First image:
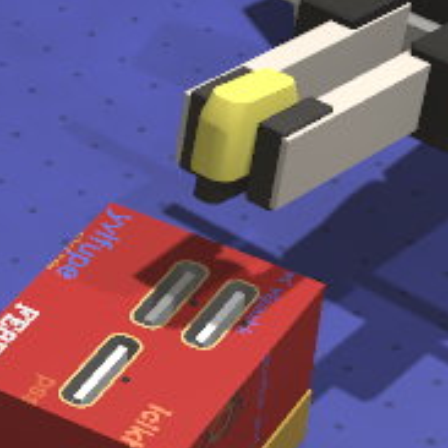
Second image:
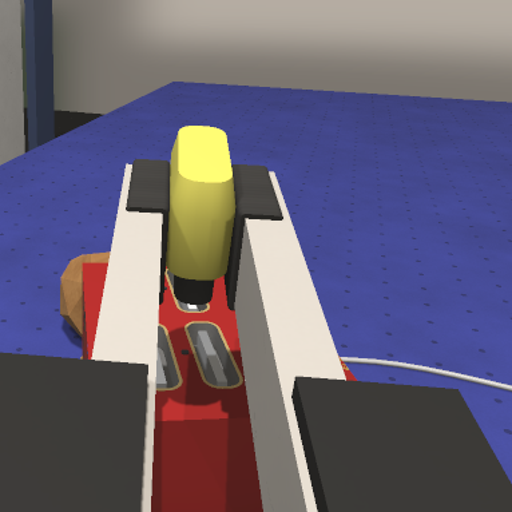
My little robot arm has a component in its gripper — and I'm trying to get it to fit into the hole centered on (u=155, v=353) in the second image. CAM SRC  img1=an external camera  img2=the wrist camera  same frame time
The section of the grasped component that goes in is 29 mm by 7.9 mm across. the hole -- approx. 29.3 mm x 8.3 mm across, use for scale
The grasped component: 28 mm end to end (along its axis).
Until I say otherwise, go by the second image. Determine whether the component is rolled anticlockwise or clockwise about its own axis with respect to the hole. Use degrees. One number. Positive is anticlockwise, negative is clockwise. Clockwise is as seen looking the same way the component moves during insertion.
-9.3
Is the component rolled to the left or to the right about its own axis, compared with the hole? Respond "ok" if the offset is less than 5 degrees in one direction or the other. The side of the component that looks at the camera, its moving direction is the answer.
Left
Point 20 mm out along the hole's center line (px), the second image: [157, 282]
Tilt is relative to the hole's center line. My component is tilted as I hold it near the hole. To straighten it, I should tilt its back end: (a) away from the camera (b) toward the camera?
a
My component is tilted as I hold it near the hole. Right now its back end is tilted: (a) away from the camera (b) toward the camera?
b
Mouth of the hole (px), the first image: [220, 314]
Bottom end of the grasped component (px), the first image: [234, 185]
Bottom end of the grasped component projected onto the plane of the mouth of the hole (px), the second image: [185, 382]
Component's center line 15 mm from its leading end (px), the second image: [198, 205]
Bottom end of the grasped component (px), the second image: [191, 263]
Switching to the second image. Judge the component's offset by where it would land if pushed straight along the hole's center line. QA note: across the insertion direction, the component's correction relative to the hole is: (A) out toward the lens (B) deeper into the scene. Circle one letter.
B
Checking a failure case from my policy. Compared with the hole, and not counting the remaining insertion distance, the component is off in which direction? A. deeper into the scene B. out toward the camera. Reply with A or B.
B
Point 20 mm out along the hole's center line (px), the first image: [227, 252]
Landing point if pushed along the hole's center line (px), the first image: [223, 281]
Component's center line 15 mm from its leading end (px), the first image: [245, 132]
